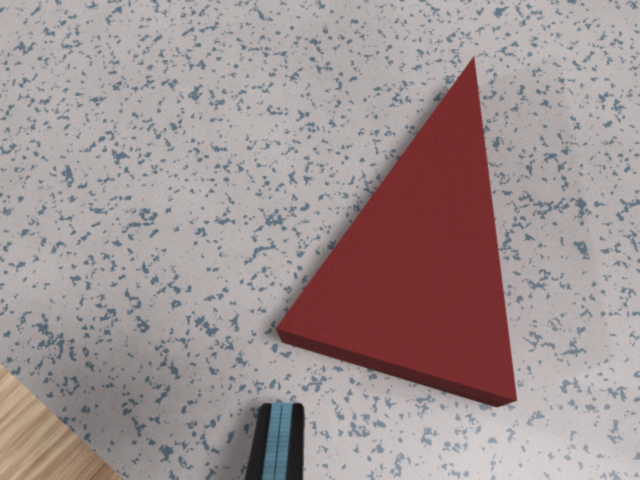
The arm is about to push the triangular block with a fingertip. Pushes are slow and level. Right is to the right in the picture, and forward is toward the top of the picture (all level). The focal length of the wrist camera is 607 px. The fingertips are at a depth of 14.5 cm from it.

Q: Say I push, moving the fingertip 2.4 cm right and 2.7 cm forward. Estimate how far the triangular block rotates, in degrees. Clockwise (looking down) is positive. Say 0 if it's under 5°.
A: 0

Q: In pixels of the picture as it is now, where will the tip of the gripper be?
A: (378, 299)
